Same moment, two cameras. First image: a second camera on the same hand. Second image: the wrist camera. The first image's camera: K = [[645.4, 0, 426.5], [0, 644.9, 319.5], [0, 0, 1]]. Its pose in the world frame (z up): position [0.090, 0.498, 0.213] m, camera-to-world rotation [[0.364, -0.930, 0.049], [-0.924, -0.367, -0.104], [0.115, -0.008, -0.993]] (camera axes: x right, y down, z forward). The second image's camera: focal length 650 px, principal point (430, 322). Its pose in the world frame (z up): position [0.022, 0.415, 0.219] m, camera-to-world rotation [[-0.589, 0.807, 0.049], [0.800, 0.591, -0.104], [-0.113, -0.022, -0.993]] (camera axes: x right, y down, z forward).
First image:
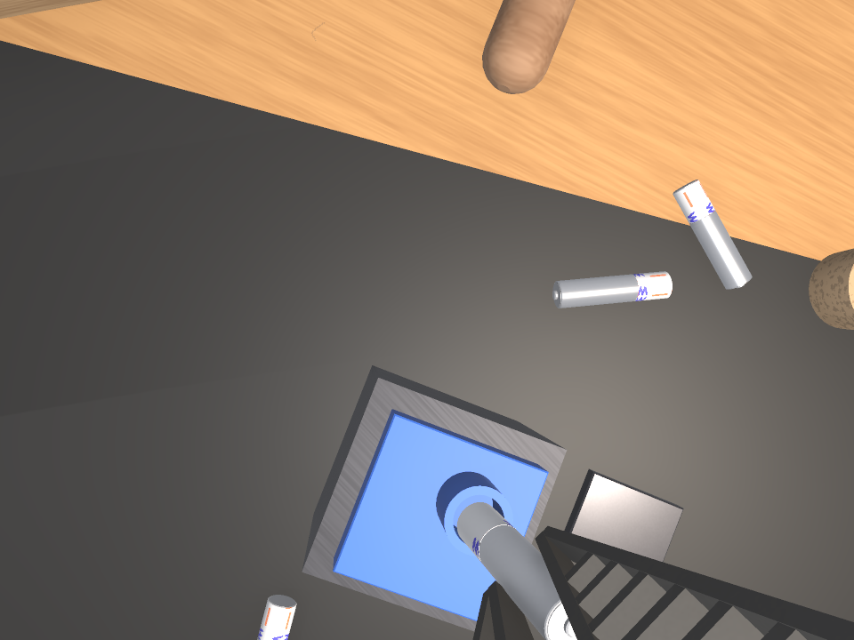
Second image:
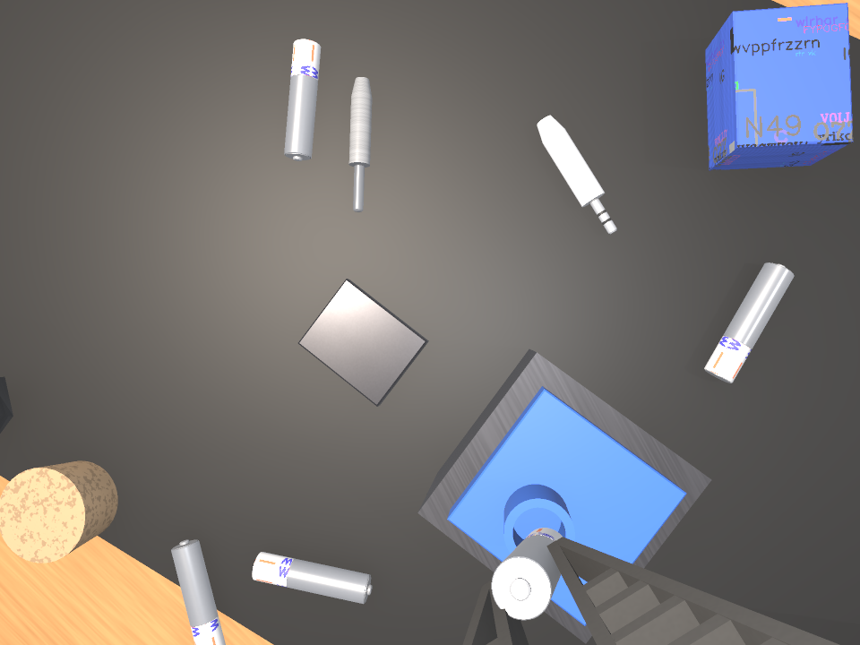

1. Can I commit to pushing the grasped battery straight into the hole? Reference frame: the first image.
Not yet. Tilt the grasped battery's tail end 11.2 degrees left and 6.6 degrees up in the image, pivoting on its tip. Shift the grasped battery 1.7 mm right and 1.6 mm down in the image. Then push it straight in.
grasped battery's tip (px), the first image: (476, 522)
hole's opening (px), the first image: (478, 520)
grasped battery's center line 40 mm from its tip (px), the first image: (560, 612)
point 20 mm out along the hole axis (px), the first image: (496, 548)
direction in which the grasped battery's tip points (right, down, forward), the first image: [-0.31, -0.11, 0.95]
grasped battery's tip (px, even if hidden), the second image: (545, 550)
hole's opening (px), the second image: (539, 534)
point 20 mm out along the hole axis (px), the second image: (544, 561)
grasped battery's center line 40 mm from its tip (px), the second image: (523, 583)
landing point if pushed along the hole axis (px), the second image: (544, 542)
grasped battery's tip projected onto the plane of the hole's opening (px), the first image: (472, 514)
